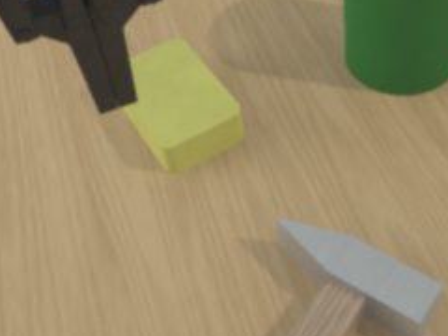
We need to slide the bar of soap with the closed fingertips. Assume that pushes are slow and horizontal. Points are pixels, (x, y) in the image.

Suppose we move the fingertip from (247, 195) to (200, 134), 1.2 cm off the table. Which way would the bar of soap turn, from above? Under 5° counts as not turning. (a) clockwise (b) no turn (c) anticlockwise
b
